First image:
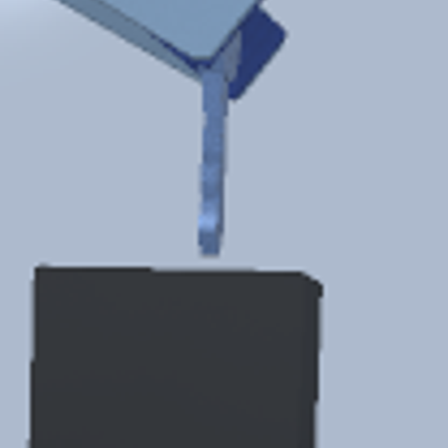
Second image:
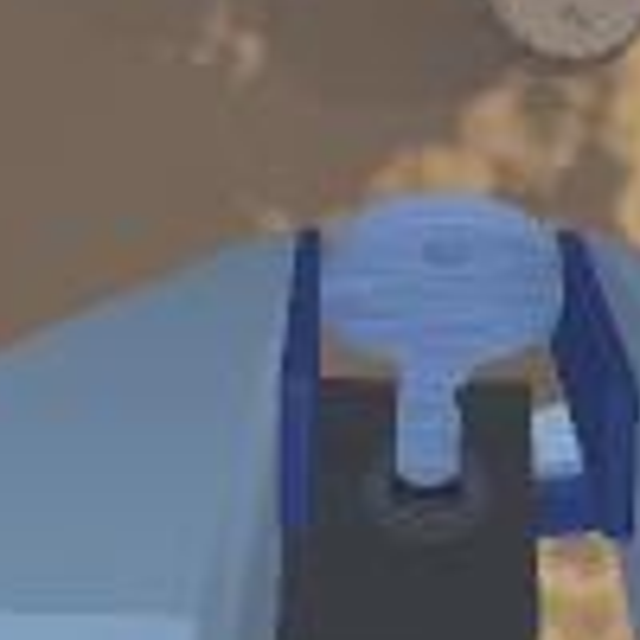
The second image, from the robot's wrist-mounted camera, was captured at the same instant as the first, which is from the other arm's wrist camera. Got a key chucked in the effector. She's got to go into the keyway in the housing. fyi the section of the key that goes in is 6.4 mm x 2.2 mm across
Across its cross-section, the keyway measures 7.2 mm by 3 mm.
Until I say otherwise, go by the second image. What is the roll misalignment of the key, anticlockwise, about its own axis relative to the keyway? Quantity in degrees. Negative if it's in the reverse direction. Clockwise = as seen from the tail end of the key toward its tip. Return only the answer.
0
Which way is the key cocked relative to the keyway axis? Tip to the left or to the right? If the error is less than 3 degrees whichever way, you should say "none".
none
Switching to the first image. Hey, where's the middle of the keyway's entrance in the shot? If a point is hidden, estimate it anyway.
(209, 273)
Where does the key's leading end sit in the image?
(209, 255)
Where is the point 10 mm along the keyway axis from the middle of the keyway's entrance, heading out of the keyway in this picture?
(211, 194)
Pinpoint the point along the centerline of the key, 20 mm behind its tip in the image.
(215, 96)
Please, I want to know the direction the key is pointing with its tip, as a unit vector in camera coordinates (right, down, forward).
[-0.03, 1.00, 0.07]
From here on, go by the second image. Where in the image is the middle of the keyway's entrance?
(426, 489)
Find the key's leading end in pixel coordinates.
(427, 477)
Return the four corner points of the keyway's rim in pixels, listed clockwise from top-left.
(390, 475), (462, 476), (462, 503), (390, 501)
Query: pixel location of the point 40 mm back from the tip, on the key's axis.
(444, 230)
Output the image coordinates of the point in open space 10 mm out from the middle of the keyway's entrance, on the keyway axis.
(430, 435)
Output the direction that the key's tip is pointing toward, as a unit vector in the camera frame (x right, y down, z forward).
[0.00, 0.62, 0.78]
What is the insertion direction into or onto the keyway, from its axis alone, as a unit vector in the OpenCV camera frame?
[0.00, 0.62, 0.78]
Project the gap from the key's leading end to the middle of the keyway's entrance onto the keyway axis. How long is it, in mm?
2.3 mm
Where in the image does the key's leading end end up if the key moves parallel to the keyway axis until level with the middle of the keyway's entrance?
(426, 489)
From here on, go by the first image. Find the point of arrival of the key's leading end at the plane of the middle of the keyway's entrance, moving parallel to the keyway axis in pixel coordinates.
(209, 273)
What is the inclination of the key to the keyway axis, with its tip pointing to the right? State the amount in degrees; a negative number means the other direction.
0
